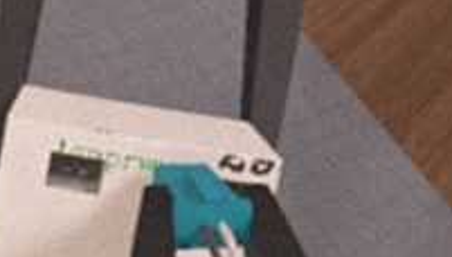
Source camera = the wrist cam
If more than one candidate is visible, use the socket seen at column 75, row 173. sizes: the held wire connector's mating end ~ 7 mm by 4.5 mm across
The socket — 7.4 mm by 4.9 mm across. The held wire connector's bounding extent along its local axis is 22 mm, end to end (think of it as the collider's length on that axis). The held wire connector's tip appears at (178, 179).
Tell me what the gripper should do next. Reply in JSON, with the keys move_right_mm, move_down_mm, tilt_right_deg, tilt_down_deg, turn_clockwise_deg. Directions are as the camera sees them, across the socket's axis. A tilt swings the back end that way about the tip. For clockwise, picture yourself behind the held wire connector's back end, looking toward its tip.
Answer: {"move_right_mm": -13.4, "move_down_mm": -0.5, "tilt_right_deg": -5, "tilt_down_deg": -1, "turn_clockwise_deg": 10}
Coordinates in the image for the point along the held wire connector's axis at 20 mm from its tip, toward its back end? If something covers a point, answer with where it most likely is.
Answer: (208, 221)
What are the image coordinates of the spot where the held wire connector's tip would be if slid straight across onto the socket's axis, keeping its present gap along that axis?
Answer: (74, 176)
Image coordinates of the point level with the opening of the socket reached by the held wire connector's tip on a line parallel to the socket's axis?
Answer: (177, 176)
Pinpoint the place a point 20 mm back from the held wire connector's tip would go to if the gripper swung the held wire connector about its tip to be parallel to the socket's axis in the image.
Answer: (193, 219)
